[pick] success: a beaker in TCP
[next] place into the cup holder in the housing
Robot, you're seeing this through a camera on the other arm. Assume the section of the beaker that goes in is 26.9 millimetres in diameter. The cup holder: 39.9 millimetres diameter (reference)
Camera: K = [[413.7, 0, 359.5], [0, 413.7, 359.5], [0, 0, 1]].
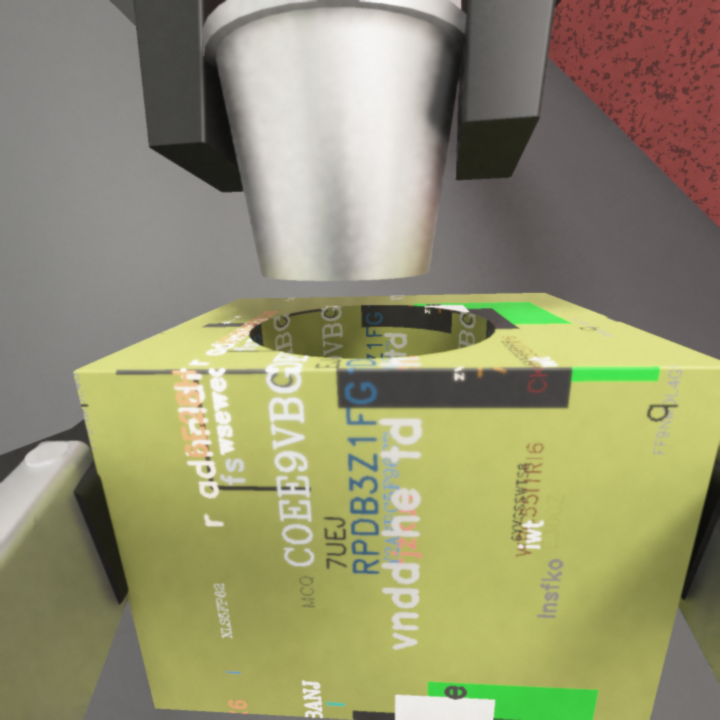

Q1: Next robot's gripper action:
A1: It's lined up and straight, so slide it straight in.
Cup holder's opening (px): (371, 324)
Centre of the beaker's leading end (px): (345, 272)
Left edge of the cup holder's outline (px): (252, 328)
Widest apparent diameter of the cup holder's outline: 246 px
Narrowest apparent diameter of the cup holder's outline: 54 px
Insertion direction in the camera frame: [0.03, 0.96, 0.29]
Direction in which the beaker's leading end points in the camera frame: [0.02, 0.96, 0.29]
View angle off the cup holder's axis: 78°
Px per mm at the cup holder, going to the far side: 1.3
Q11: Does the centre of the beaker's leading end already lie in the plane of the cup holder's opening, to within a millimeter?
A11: No
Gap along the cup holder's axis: 9 mm
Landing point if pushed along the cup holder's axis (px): (347, 324)
